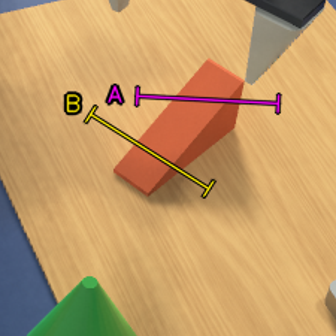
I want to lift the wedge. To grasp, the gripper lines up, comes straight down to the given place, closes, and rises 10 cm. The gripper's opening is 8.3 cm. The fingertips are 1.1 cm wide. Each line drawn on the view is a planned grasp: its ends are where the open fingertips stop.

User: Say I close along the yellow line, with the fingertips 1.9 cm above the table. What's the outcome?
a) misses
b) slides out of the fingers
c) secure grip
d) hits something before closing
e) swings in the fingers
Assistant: a
